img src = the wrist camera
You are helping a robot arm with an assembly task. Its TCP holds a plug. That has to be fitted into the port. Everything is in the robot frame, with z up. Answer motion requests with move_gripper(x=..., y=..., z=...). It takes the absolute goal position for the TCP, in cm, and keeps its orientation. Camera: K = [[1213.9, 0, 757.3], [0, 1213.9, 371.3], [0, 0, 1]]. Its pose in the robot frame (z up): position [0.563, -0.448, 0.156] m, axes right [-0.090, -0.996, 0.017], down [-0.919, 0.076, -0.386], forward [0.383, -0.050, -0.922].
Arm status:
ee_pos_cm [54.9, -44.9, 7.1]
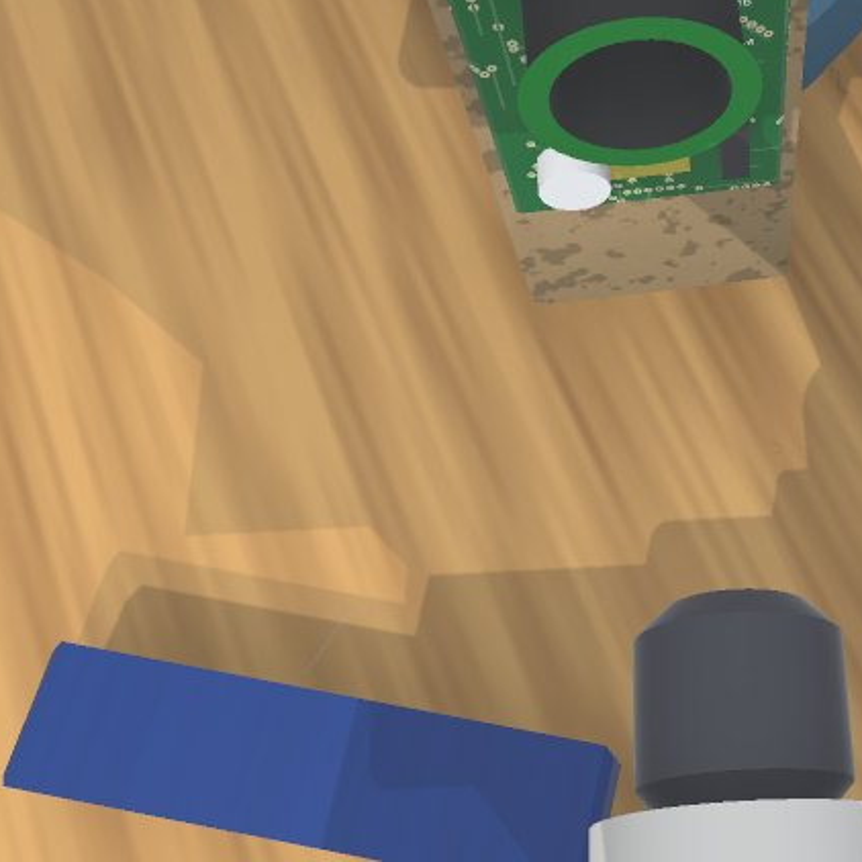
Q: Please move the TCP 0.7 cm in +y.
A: move_gripper(x=54.9, y=-44.2, z=7.1)
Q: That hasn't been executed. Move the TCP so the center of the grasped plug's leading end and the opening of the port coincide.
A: move_gripper(x=59.1, y=-44.5, z=7.3)
